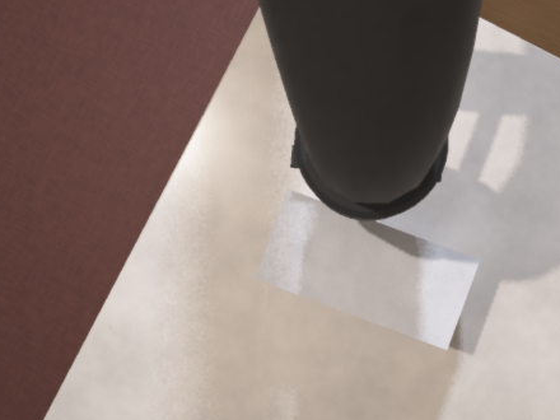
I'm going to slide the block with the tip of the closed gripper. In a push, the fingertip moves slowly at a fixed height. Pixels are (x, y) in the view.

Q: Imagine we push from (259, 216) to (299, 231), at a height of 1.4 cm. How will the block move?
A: It slides along with almost no turn.
